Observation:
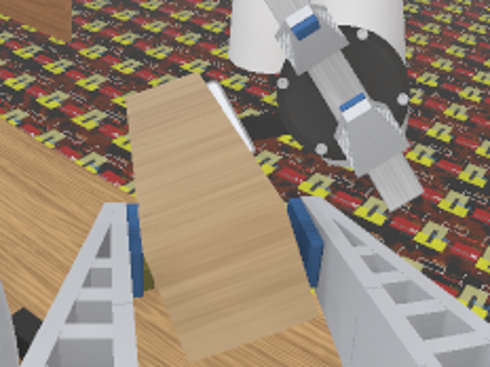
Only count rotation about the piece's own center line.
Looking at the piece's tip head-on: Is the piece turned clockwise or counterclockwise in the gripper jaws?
Clockwise

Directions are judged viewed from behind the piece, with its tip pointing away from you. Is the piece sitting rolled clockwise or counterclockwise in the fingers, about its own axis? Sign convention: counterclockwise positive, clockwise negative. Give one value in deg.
+20

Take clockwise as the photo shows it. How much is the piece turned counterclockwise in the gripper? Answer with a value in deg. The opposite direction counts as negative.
+20
